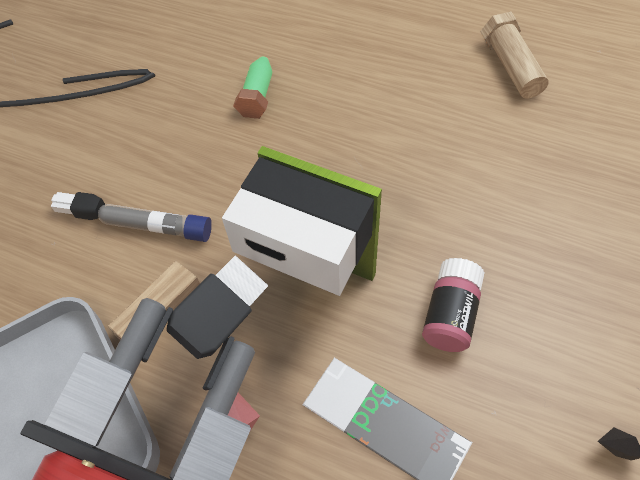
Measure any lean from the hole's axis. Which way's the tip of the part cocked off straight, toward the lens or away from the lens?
Away
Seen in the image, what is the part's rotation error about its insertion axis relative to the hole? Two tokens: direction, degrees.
clockwise 24
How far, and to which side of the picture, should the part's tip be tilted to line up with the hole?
11° to the left
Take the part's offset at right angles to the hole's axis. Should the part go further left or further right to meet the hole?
right
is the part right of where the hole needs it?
no
